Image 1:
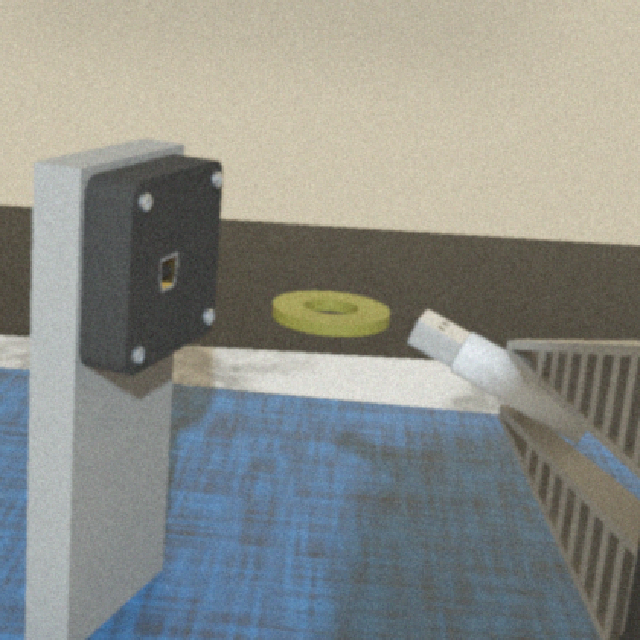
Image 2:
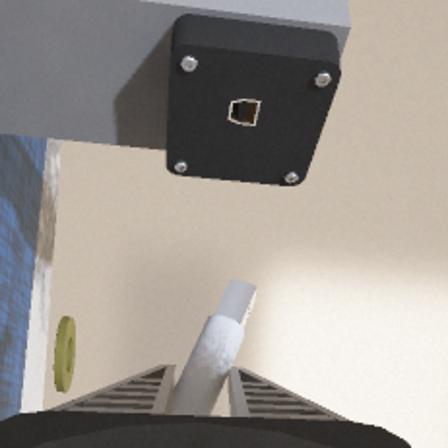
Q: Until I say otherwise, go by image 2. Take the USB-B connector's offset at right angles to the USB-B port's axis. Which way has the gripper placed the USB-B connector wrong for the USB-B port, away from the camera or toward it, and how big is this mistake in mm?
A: Toward the camera, 4.3 mm.

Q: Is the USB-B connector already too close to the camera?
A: Yes

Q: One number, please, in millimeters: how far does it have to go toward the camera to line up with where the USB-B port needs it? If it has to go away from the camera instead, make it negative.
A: -4.3 mm

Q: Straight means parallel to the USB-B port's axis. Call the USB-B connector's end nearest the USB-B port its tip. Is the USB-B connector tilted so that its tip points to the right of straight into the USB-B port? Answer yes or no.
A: yes

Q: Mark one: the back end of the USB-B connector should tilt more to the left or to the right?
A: right

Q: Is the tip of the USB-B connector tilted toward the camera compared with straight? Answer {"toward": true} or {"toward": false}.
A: {"toward": false}
